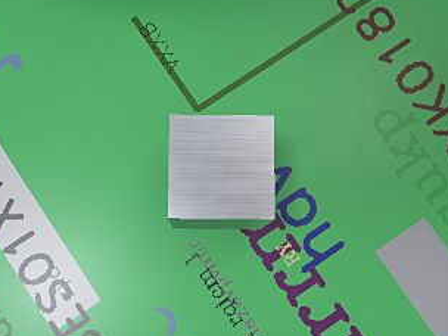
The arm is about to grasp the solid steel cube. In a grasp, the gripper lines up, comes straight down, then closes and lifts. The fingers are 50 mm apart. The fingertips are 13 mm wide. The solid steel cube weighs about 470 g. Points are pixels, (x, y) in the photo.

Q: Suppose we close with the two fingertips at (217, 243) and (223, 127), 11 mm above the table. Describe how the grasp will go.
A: It's held firmly, and lifts cleanly.
